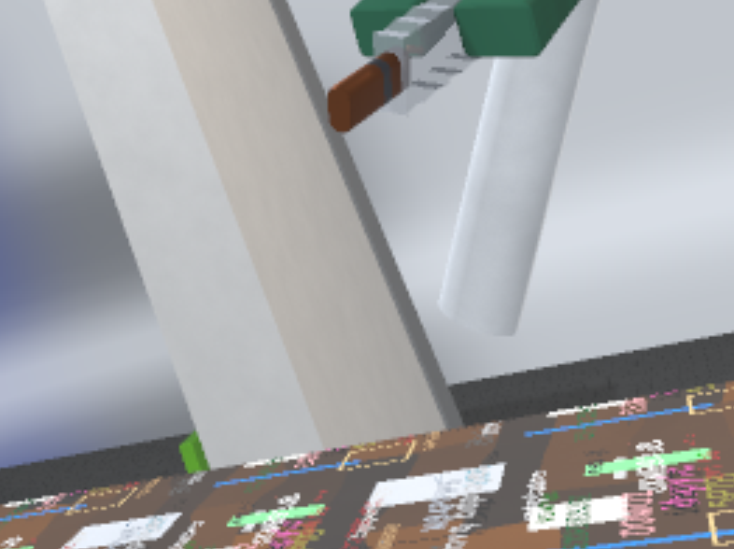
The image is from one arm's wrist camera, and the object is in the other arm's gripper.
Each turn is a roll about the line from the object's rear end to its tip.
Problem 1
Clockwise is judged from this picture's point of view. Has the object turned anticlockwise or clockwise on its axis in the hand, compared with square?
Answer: Clockwise
